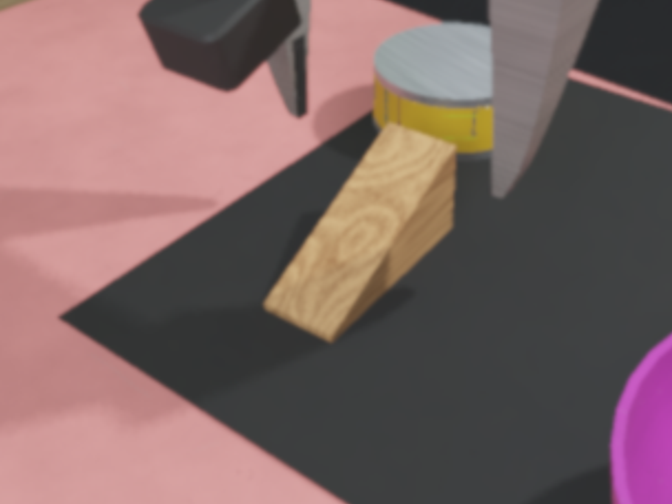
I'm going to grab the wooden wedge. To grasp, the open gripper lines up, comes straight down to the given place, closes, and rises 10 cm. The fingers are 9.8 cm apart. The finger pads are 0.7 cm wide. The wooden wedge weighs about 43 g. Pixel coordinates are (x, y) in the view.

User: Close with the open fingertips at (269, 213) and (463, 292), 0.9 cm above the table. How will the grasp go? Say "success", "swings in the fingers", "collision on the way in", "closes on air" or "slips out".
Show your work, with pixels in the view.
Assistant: Way in: clear.
The fingers overlap it by 1.6 cm from their tips.
Width at the pads: 3.3 cm
Once gripped, the pads press on it head-on.
Weight: about 43 g
Center of mass: (380, 223), 1.4 cm horizontally from the middle of where it's gripped
The pads can hold that.
Answer: success
